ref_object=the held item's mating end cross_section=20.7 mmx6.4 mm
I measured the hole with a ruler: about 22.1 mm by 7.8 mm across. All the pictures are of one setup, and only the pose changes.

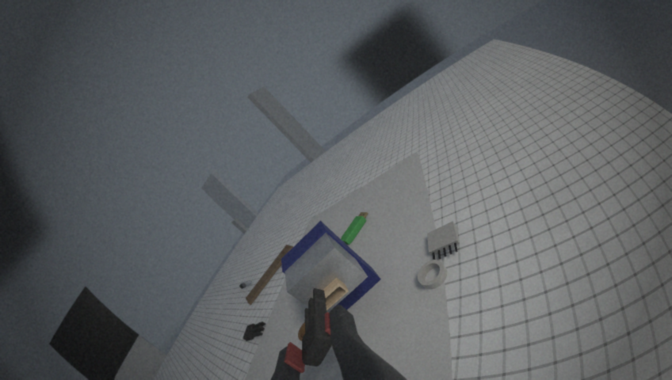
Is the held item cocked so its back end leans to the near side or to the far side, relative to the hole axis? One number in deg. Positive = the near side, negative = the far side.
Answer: -1
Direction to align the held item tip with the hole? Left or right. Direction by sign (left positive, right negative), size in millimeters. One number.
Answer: -11.2
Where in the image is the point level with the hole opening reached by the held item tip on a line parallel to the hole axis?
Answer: [309, 282]
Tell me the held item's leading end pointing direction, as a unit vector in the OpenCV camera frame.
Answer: [-0.11, -0.24, 0.96]
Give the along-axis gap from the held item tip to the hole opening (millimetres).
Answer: 20.2 mm

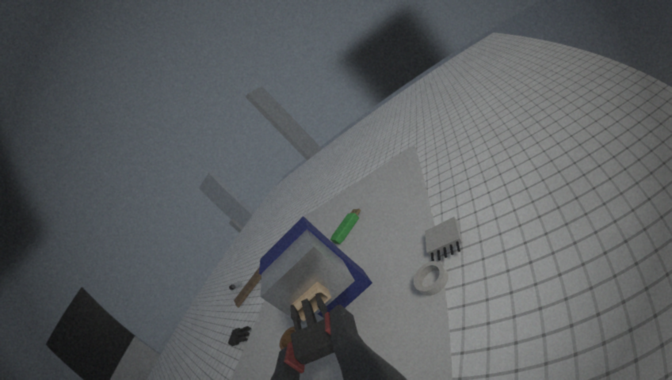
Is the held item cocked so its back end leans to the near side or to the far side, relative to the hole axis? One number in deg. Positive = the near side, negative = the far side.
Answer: -2
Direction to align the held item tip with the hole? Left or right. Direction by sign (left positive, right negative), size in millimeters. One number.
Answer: -2.6
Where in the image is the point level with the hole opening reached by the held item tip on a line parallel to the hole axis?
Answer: [306, 302]
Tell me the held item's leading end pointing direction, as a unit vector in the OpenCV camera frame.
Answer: [-0.27, -0.21, 0.94]
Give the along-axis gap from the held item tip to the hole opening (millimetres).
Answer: 0.4 mm

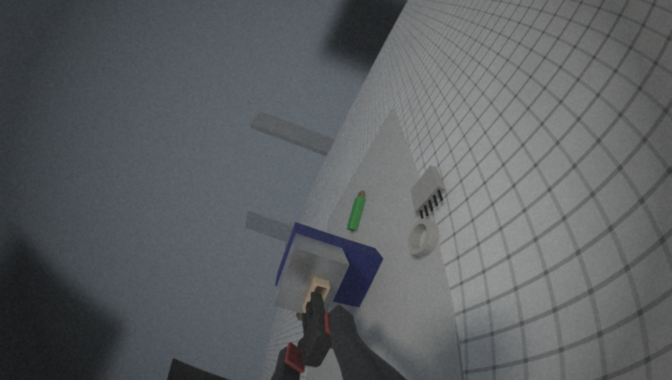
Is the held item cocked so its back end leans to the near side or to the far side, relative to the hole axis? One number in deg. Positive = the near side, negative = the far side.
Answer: 0
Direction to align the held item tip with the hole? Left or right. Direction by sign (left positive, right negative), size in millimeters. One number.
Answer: -3.3
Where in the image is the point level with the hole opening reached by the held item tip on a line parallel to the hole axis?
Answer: [310, 294]
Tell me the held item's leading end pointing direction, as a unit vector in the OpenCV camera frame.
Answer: [-0.17, -0.14, 0.98]
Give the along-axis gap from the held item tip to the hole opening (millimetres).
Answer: 11.3 mm

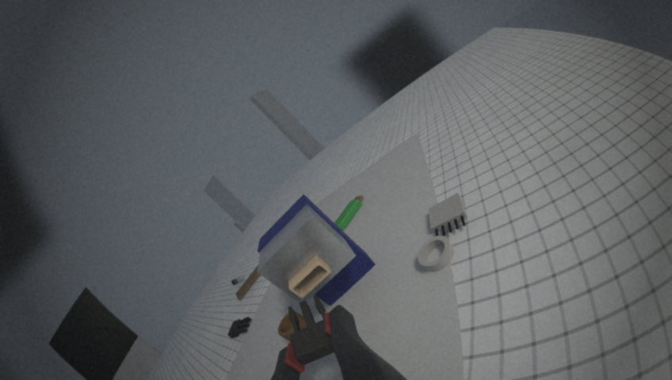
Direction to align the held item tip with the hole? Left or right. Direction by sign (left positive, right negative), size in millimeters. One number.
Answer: -6.3
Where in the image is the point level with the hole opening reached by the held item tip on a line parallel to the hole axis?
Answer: [303, 303]
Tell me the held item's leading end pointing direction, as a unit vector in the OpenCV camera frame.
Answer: [-0.31, -0.17, 0.94]
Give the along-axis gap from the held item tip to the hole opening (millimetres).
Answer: 1.1 mm

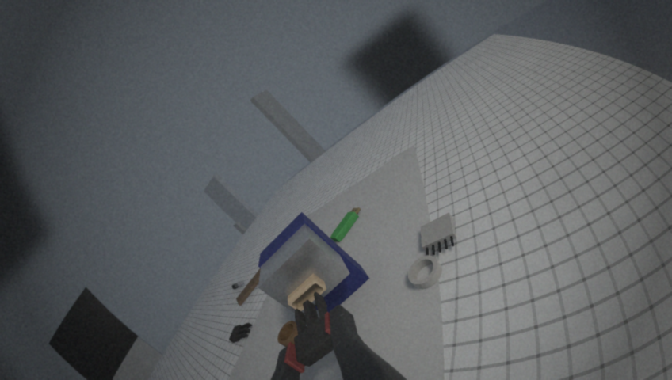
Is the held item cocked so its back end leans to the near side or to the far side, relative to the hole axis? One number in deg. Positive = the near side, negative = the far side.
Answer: 0
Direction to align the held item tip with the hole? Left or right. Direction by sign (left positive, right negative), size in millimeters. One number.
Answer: 0.0
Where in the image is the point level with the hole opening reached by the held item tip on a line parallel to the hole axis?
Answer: [307, 296]
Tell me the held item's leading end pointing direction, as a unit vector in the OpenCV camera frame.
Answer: [-0.22, -0.18, 0.96]
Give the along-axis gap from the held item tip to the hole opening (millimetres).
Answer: 7.3 mm

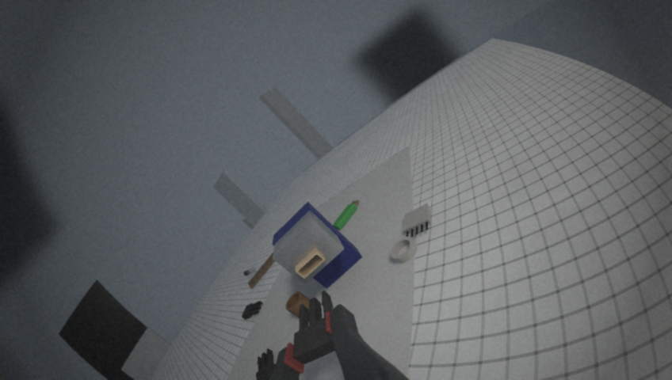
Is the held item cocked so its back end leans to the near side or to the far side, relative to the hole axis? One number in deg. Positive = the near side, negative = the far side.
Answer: -1
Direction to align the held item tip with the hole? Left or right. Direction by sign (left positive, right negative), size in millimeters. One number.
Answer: -1.4
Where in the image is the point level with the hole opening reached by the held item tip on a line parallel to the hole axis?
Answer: [307, 259]
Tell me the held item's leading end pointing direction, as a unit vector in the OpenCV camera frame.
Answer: [-0.10, -0.23, 0.97]
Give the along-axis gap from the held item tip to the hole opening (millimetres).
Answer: 55.5 mm

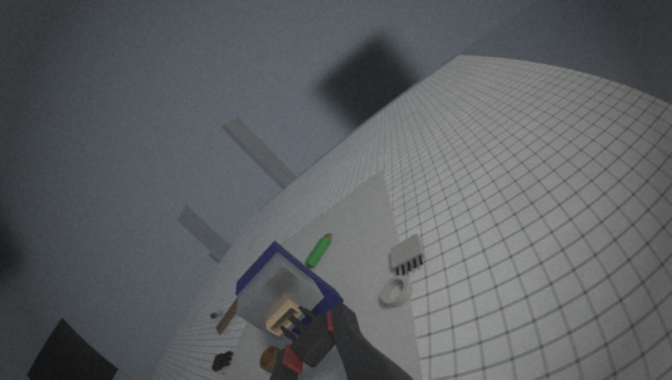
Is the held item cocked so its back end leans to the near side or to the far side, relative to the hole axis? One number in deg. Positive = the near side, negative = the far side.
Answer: 10
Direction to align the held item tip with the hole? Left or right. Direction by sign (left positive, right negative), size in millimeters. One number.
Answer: 5.8
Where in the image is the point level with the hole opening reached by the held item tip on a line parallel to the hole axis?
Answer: [290, 311]
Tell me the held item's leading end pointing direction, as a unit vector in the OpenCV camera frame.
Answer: [-0.51, 0.14, 0.85]
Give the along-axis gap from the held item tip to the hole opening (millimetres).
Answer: 9.2 mm

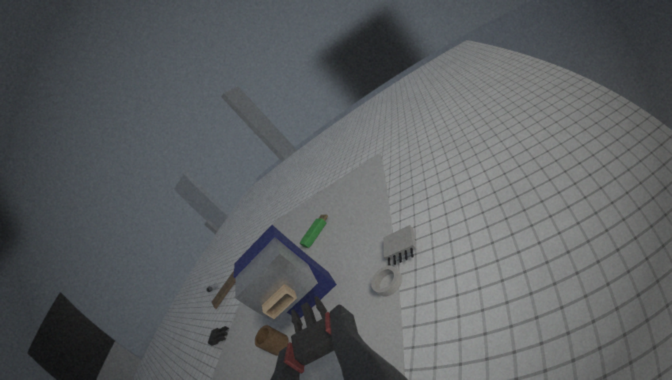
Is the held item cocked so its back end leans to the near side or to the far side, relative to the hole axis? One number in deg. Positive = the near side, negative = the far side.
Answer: 6
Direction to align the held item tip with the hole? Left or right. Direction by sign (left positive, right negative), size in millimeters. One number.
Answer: 16.3
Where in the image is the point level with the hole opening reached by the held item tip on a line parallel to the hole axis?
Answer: [299, 288]
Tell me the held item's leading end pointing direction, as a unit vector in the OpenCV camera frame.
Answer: [-0.26, -0.11, 0.96]
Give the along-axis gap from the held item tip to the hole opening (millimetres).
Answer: 20.8 mm
